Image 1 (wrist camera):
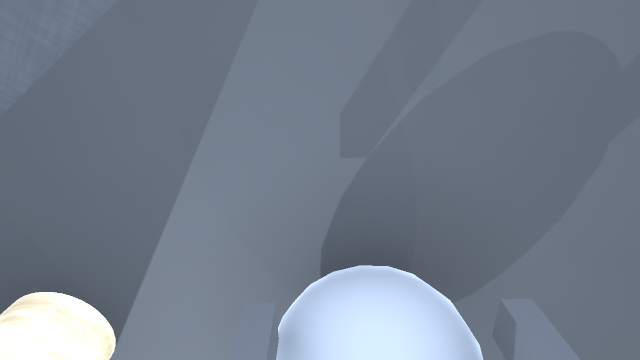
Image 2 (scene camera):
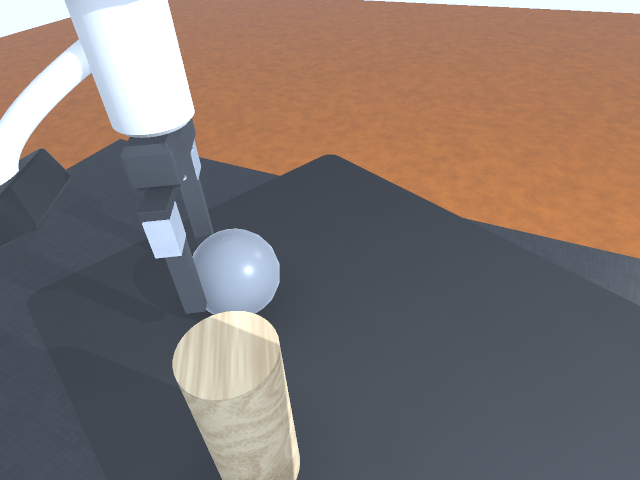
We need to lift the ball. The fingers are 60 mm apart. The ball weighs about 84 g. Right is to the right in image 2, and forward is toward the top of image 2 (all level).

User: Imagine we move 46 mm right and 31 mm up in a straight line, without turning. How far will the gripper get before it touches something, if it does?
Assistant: About 1 mm
